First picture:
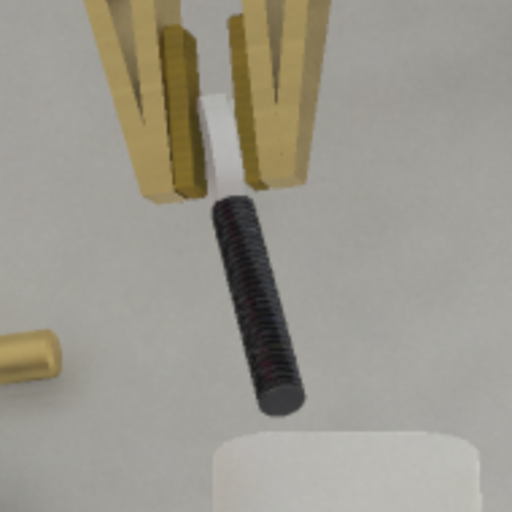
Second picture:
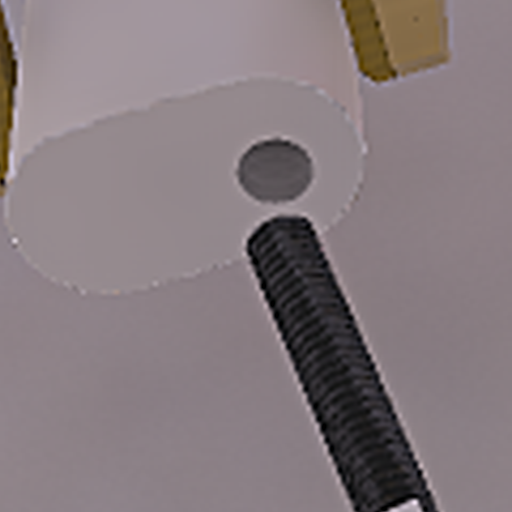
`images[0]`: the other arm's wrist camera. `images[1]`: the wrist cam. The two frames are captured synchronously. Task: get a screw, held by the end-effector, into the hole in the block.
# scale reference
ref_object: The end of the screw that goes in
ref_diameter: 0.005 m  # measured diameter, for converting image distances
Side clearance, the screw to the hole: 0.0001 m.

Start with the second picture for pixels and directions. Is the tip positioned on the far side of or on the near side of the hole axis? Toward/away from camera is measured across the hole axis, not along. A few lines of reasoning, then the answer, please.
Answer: The second picture: tip at (279, 238), hole at (275, 171)
The first picture: tip at (282, 402), hole at (279, 459)
Let g be the gap along the axis, d the offset away from the second picture's camera, and s the offset to the right in the second picture
s ≈ 0.1 mm
In the second picture it looks 4.5 mm out along the axis: 0.54 g + 0.84 d = 4.5
In the first picture it looks 5.7 mm out along the axis: 0.94 g - 0.32 d - 0.1 s = 5.7
Solving: g = 6.5 mm, d = 1.2 mm
Answer: far side
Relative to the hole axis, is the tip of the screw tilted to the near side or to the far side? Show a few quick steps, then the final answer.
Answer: Tip at (279, 238)
20 mm back along its center line: (373, 458)
If it were straight, that would be at (287, 418)
The difference has a component of 56.3 px to the far side
At about 12.54 px/mm, that's 56.3 / 12.54 = 4.5 mm
Its rear end leans asin(4.5 / 20) = 13° that way, so its tip points to the near side
Answer: near side
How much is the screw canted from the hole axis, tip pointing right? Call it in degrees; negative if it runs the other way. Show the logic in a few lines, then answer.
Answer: Tip at (279, 238)
20 mm back along its center line: (373, 458)
If it were straight, that would be at (287, 418)
The difference has a component of 85.7 px right
At about 15.94 px/mm, that's 85.7 / 15.94 = 5.4 mm
Its rear end leans asin(5.4 / 20) = 16° that way, so its tip points left
Answer: -16
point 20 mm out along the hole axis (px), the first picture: (279, 274)
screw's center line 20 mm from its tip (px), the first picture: (245, 259)
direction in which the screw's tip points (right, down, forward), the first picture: [0.20, 0.78, -0.59]
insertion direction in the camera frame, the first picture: [0.01, 0.94, -0.33]
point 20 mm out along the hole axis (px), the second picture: (282, 341)
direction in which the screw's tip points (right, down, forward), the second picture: [-0.31, -0.73, 0.61]
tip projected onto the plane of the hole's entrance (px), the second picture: (276, 186)
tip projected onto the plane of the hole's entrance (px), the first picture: (282, 463)
